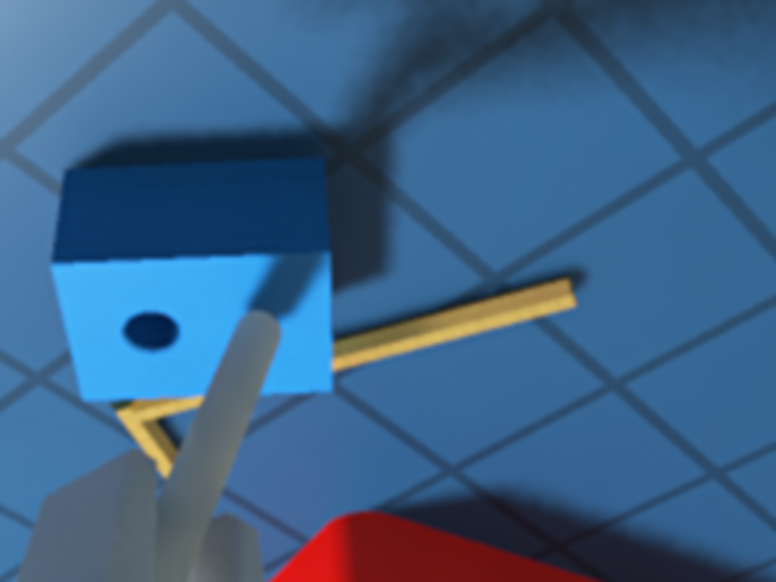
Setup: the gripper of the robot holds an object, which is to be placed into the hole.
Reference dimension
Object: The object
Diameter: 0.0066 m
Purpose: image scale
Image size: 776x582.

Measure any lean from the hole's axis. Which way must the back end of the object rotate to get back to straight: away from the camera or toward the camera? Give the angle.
Away from the camera, 16°

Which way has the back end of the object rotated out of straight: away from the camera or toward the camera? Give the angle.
Toward the camera, 16°

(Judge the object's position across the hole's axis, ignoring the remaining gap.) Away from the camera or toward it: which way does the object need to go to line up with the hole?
away

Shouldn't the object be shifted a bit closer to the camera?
No

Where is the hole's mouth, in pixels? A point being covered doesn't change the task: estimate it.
[152, 333]

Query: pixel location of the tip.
[259, 331]

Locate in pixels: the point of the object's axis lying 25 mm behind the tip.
[217, 431]

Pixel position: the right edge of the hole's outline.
[180, 333]

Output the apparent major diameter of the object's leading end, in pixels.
47

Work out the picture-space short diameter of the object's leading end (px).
40

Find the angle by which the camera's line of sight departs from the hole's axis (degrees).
47

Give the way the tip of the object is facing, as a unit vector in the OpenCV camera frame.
[0.22, -0.53, 0.82]

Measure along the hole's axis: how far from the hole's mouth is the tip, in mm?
3.8 mm

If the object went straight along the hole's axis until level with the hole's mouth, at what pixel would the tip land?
[258, 311]

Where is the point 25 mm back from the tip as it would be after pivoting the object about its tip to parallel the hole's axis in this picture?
[260, 474]
